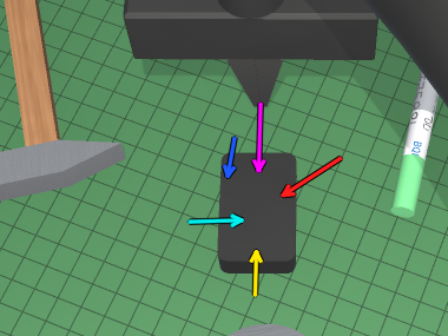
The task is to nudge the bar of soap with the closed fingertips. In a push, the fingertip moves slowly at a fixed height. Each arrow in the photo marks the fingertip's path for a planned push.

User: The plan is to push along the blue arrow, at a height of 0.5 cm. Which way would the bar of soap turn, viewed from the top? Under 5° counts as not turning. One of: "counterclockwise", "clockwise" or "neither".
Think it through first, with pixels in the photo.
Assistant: The push goes from (234, 138) to (227, 176).
In the photo, it goes mostly down.
The center of mass is at (258, 212).
The push's line passes left of the center of mass.
Pushing down, left of the center of mass, turns it counterclockwise.
Answer: counterclockwise
